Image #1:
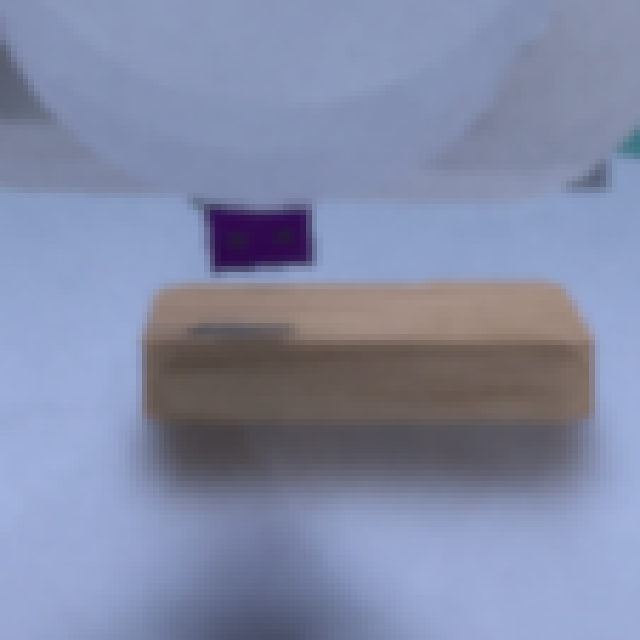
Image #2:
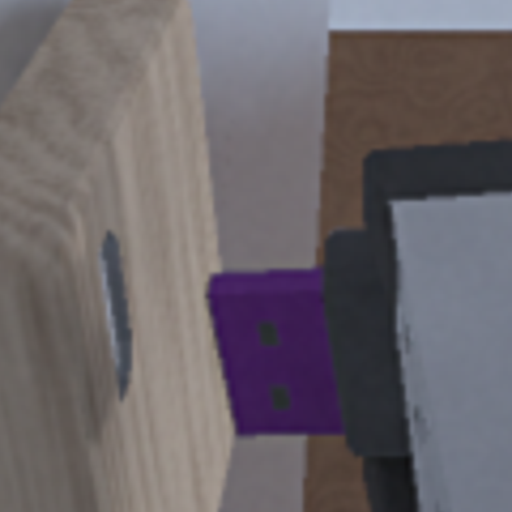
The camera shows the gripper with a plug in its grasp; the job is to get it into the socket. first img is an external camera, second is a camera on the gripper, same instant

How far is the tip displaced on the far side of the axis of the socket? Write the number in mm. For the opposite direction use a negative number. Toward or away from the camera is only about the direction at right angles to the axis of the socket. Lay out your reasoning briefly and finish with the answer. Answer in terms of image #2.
Image #2: tip at (223, 348), socket at (118, 311)
Image #1: tip at (262, 267), socket at (242, 329)
Let g be the gap along the axis, d the offset away from image #2's camera, and s the offset downward in image #2
s ≈ 2.4 mm
In image #2 it looks 8.4 mm out along the axis: 0.96 g + 0.26 d = 8.4
In image #1 it looks 2.8 mm across the axis (right is positive): 0.65 d + 0.76 s = 2.8
Solving: g = 8.3 mm, d = 1.5 mm
So: 1.5
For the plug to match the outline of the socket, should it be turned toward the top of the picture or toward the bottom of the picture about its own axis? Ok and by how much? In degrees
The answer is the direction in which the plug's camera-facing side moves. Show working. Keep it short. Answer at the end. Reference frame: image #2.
Across its tip, its midline runs from (208, 276) to (237, 416)
Matched to the socket, that would run from (208, 275) to (237, 417)
So it's rolled about 1° toward the bottom of the picture
So: up, 1 deg
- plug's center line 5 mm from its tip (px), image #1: (259, 230)
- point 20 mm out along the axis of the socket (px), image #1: (239, 180)
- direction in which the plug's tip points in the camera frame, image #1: [0.10, 1.00, 0.02]
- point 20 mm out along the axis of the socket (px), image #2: (372, 324)
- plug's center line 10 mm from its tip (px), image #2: (350, 343)
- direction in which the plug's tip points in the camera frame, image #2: [-0.97, 0.10, 0.24]
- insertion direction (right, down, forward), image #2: [-0.97, 0.01, 0.25]
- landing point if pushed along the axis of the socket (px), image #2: (121, 342)
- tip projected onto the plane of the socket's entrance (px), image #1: (264, 329)
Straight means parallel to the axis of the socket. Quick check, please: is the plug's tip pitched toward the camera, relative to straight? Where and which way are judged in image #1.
Yes
